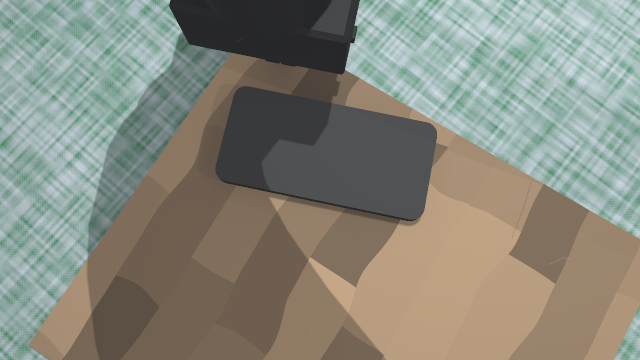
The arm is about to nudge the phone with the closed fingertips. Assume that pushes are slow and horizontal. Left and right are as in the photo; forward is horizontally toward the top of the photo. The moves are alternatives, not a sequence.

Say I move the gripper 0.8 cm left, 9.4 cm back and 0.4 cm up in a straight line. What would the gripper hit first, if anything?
The phone

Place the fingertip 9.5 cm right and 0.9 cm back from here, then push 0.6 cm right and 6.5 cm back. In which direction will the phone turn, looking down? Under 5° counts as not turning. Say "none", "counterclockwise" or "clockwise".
clockwise

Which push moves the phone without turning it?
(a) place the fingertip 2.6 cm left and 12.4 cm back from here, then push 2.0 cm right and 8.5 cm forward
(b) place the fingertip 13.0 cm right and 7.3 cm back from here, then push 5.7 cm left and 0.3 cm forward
(b)
